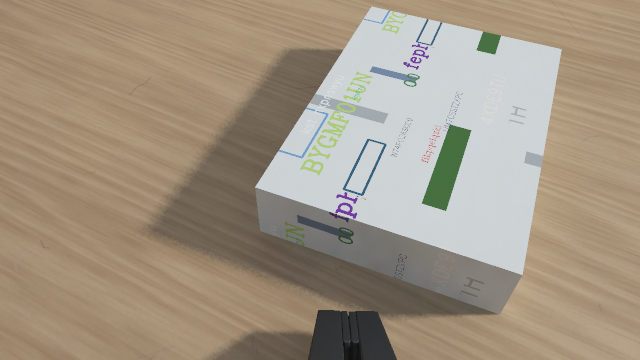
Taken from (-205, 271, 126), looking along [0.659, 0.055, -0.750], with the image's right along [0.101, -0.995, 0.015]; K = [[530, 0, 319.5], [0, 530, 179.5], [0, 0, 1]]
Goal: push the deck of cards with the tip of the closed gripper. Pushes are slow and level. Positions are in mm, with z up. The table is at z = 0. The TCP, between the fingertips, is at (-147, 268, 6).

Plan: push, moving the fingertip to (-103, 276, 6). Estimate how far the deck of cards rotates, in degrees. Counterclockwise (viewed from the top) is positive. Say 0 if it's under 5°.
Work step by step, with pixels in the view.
The push goes from (347, 328) to (331, 188).
In the view, it goes mostly up.
The center of mass is at (423, 132). Projected to the push's height, it's at (422, 139).
The push's line passes left of the center of mass.
Pushing up, left of the center of mass, turns it clockwise.
Answer: -13
